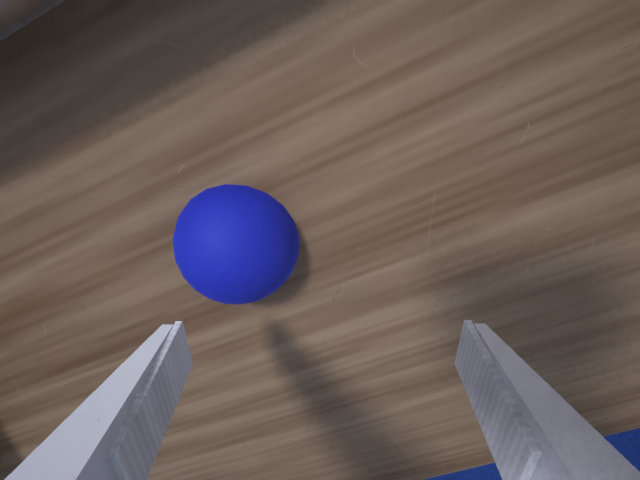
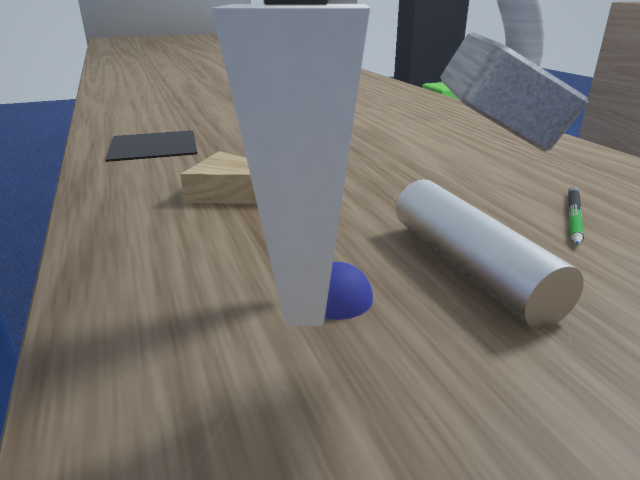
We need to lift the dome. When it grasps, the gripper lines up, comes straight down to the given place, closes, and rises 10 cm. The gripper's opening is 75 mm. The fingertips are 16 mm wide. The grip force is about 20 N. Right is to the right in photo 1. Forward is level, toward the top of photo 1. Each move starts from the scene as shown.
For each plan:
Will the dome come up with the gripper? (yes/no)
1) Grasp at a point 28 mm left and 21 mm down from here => no
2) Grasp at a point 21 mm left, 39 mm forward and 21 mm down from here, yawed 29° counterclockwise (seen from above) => no
